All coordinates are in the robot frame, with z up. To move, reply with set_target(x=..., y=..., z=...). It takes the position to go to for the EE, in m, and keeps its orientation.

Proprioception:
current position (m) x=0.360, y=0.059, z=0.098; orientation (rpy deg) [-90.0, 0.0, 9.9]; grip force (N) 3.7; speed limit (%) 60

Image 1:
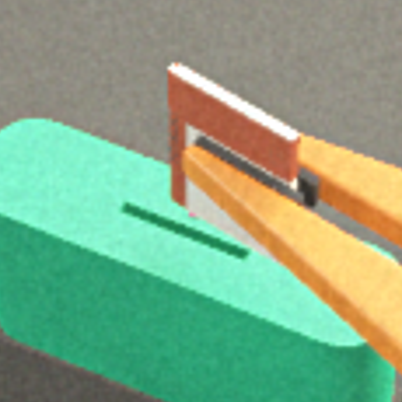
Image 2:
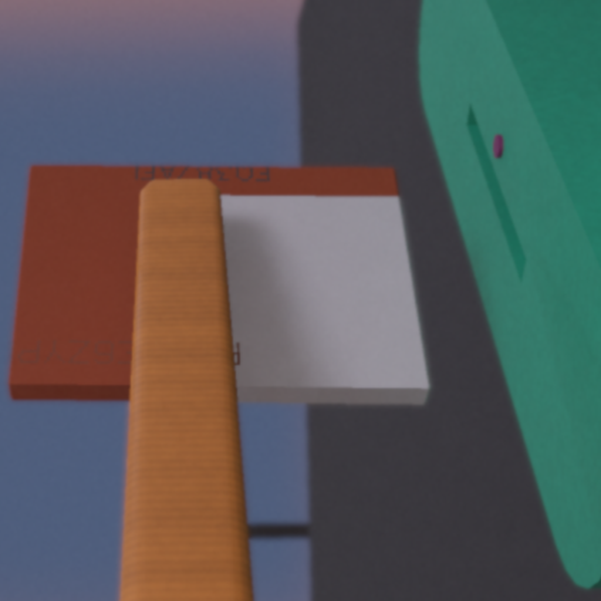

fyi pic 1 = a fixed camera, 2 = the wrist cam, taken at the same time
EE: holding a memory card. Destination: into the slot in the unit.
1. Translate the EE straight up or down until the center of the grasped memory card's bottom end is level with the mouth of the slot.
set_target(x=0.360, y=0.059, z=0.090)
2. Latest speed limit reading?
60%
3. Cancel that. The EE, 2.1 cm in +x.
set_target(x=0.381, y=0.059, z=0.098)
